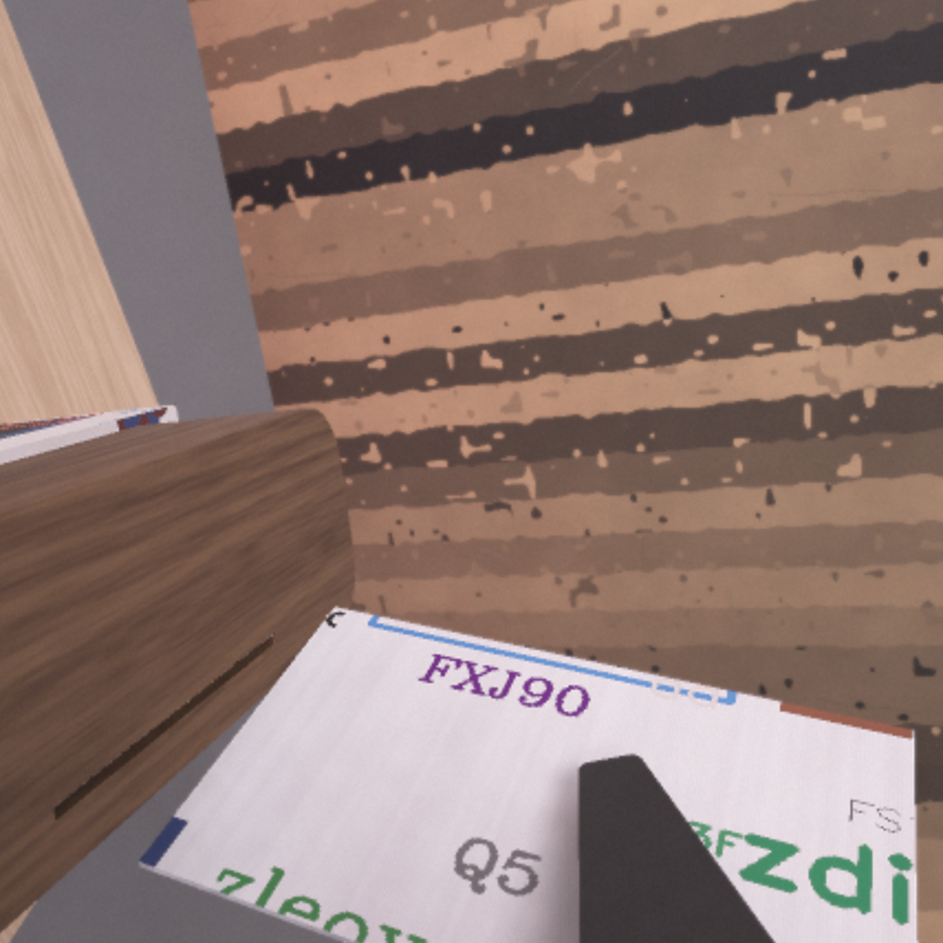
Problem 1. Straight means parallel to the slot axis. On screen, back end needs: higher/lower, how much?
Higher, 12°
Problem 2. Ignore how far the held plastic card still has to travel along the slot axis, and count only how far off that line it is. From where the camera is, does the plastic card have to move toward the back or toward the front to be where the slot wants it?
front
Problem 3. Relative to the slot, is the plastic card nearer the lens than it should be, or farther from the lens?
Farther
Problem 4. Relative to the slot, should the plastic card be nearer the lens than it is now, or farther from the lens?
Nearer
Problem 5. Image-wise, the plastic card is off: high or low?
Low
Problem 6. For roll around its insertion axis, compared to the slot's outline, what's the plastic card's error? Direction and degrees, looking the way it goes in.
Counterclockwise 17°
